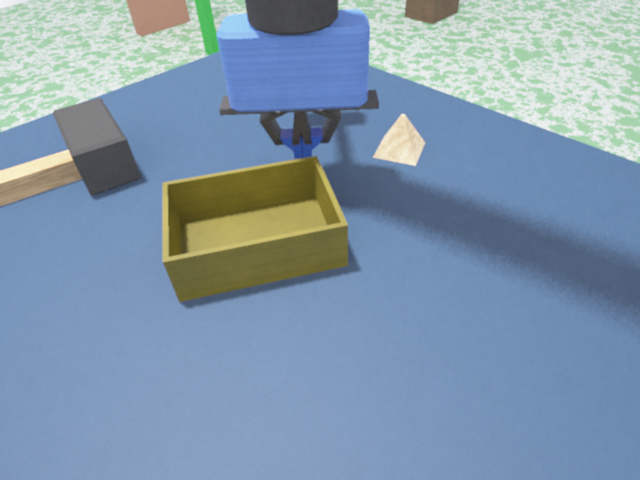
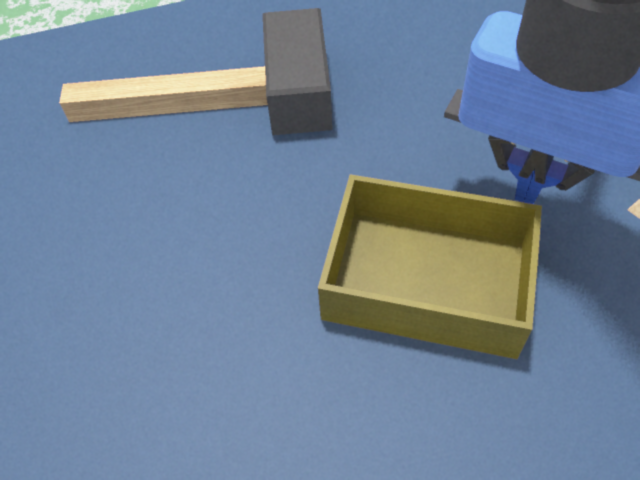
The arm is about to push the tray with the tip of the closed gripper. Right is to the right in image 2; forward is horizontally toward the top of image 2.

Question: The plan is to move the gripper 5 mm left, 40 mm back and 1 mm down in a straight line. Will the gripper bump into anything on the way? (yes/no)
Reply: yes
